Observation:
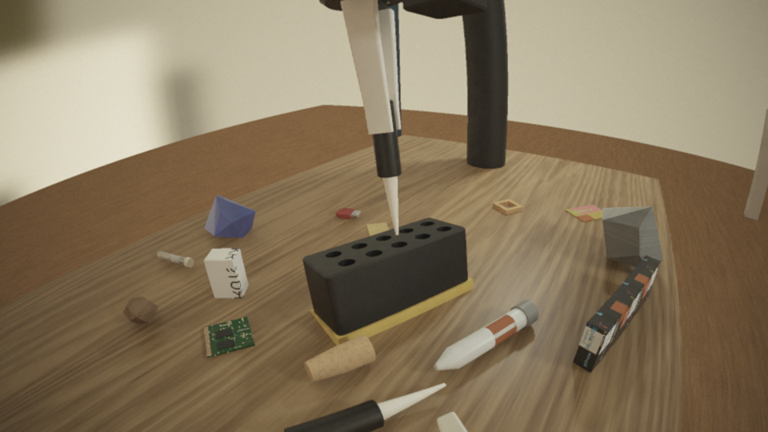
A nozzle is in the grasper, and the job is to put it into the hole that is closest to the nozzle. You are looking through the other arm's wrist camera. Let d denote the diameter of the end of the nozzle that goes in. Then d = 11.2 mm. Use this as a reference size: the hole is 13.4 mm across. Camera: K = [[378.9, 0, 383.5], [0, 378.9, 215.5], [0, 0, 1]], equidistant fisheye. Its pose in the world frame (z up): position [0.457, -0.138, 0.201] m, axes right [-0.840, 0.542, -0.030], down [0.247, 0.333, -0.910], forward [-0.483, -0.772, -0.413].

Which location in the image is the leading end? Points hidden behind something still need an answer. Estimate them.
(397,234)
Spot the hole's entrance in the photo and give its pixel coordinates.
(399,244)
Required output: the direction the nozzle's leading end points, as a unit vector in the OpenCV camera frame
[0.12, 0.95, 0.27]
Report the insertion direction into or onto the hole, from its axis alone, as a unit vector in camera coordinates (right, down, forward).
[0.12, 0.95, 0.27]
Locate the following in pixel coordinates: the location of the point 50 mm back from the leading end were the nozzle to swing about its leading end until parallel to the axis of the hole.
(389,171)
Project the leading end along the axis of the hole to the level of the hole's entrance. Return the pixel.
(398,244)
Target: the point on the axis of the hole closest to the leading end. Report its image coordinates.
(398,234)
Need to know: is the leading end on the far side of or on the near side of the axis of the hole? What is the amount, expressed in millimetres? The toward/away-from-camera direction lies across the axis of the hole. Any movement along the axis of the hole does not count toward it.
Hard to tell from this view: probably between 4.0 mm to the near side and 6.0 mm to the far side. A closer look or another angle would help.
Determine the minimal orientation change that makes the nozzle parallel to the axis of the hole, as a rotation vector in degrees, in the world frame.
[0, 0, 0]
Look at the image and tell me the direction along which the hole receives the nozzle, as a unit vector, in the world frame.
[0.00, 0.17, -0.98]
